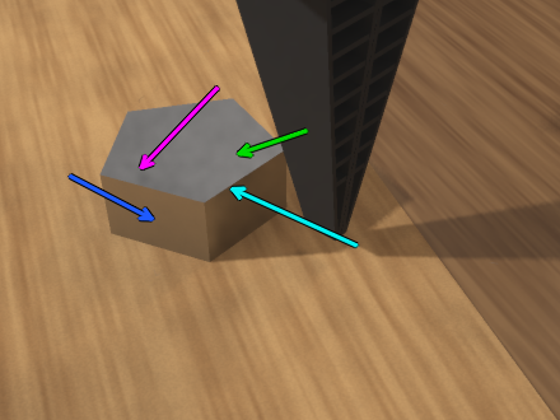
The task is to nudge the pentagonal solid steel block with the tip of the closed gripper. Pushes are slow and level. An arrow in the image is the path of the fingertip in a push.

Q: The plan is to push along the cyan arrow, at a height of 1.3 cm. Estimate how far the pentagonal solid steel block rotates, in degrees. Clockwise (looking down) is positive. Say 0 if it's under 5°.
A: 0
